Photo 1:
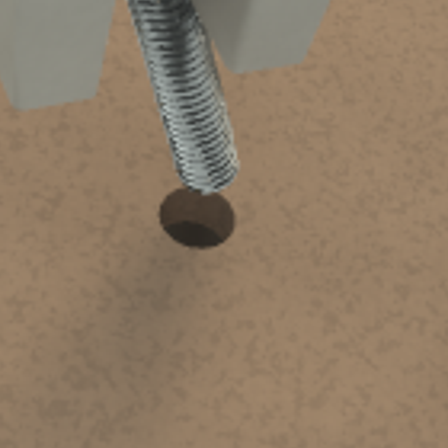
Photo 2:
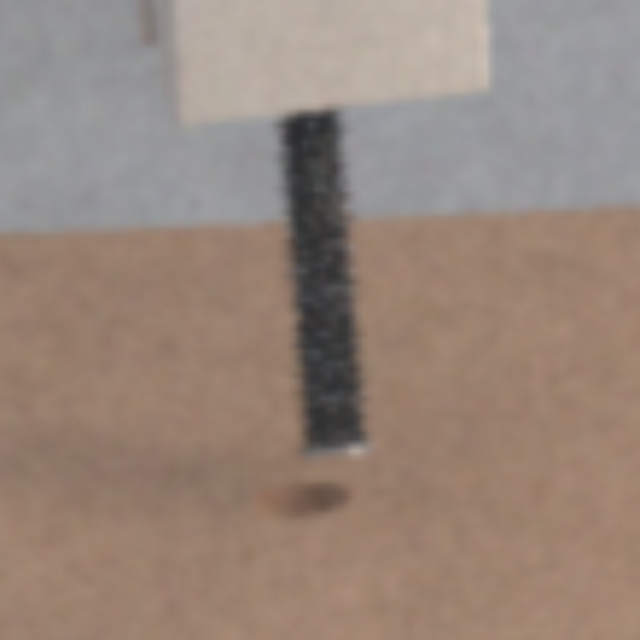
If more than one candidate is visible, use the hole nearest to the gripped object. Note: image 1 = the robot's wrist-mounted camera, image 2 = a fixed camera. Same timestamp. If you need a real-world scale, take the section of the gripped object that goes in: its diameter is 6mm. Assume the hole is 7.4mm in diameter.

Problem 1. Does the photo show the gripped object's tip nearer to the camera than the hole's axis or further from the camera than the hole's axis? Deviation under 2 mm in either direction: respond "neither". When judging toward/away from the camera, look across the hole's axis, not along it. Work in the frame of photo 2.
neither
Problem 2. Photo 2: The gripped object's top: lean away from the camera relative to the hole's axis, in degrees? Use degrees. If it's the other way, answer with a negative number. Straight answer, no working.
+16
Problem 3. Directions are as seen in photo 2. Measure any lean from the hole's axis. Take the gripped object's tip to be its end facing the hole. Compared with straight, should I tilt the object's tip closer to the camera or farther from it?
Farther from the camera.
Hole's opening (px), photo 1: (197, 217)
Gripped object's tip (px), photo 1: (208, 169)
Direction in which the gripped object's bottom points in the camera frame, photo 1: [0.31, 0.42, 0.86]
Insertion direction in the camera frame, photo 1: [0.03, 0.49, 0.87]
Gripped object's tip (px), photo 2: (336, 454)
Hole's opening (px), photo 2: (300, 499)
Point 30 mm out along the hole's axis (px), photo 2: (271, 94)
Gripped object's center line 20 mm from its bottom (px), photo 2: (314, 173)
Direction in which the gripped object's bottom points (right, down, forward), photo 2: [0.09, 0.99, -0.07]
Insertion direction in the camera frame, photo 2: [0.03, 0.98, 0.21]
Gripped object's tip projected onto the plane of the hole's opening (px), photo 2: (340, 502)
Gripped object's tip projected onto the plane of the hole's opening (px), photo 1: (203, 192)
